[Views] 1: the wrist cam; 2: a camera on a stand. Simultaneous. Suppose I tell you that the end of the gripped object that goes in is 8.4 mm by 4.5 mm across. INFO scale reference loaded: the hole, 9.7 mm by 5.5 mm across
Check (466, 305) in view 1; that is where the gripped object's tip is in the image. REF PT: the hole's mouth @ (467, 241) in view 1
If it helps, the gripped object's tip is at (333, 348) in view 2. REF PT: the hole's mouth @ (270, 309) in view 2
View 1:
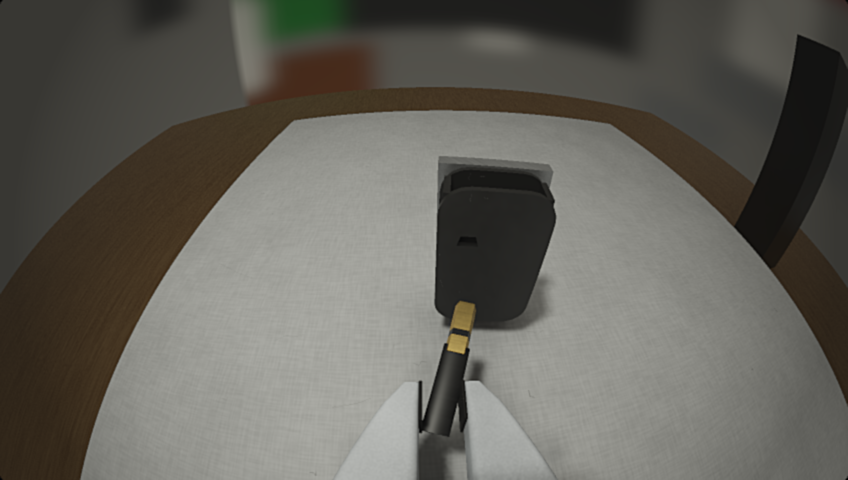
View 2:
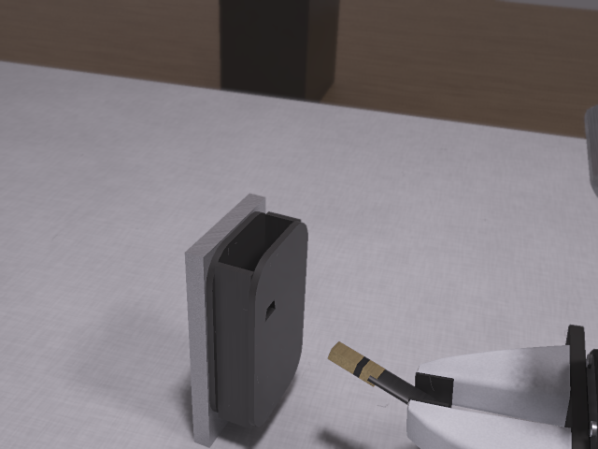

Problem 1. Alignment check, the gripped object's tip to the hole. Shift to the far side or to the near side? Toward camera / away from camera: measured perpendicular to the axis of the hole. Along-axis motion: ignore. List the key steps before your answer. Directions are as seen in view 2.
View 2: tip at (333, 348), hole at (270, 309)
View 1: tip at (466, 305), hole at (467, 241)
Let g be the gap along the axis, d the offset away from view 2's camera, and s the offset downward in view 2
s ≈ 7.4 mm
In view 2 it looks 27.9 mm out along the axis: 0.94 g + 0.33 d = 27.9
In view 1 it looks -0.9 mm across the axis (right is positive): 0.69 d - 0.73 s = -0.9
Solving: g = 27.4 mm, d = 6.5 mm
Answer: Near side
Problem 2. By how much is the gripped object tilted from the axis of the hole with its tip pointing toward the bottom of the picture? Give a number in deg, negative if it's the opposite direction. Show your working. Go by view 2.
Tip at (333, 348)
30 mm back along its center line: (401, 389)
If it were straight, that would be at (408, 371)
The difference has a component of 18.9 px toward the bottom of the picture
At about 2.71 px/mm, that's 18.9 / 2.71 = 7.0 mm
Its rear end leans asin(7.0 / 30) = 13° that way, so its tip points toward the top of the picture
Answer: -13
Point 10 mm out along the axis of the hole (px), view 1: (468, 257)
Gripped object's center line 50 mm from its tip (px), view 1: (435, 430)
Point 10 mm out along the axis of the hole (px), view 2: (293, 316)
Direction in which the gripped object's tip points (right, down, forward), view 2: [-0.82, -0.44, 0.37]
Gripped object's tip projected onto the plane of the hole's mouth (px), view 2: (270, 329)
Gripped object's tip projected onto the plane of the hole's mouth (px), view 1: (466, 258)
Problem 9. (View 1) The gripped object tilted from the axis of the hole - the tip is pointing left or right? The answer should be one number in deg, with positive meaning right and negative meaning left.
+11
